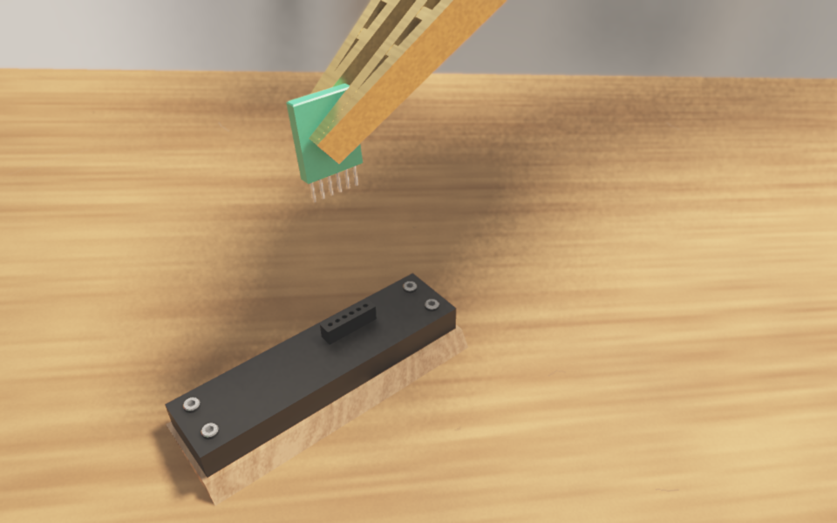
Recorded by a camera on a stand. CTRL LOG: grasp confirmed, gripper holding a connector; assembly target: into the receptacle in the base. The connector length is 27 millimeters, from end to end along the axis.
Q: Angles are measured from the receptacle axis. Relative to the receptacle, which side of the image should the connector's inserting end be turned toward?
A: Left

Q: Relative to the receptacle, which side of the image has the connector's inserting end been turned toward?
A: Right

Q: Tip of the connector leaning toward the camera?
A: Yes
